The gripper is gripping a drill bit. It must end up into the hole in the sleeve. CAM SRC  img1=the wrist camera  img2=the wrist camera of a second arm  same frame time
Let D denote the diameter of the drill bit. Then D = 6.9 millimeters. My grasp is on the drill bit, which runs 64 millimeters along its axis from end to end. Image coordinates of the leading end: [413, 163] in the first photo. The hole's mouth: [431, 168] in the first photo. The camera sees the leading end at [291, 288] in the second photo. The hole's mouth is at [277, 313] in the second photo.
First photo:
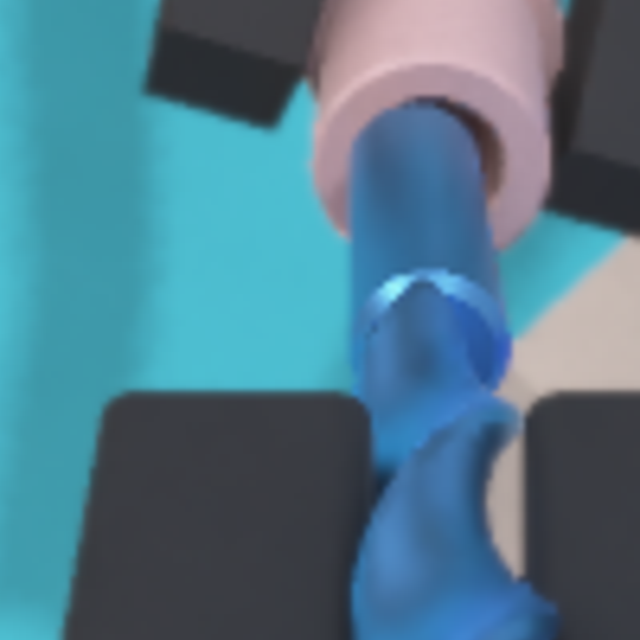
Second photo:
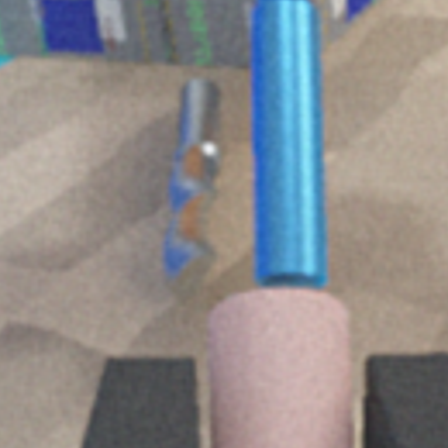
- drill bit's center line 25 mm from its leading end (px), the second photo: [285, 41]
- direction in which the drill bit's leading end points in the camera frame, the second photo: [0.00, 0.93, -0.38]
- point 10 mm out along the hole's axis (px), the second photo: [273, 215]
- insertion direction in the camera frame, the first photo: [0.00, -0.47, 0.88]
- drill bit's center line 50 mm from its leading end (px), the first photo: [451, 574]
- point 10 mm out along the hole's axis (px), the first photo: [430, 251]
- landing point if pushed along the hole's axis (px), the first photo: [413, 147]

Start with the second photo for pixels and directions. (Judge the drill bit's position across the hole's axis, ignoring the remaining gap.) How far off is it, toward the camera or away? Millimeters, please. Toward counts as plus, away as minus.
+0.7 mm

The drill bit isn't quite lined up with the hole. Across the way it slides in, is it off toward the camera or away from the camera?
toward

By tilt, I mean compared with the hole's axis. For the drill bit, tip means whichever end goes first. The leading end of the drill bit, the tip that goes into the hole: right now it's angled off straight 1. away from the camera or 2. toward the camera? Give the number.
1

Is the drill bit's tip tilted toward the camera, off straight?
No.
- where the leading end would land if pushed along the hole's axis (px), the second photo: [292, 309]

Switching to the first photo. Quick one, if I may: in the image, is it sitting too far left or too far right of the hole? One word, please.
left

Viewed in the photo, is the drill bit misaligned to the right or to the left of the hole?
Left
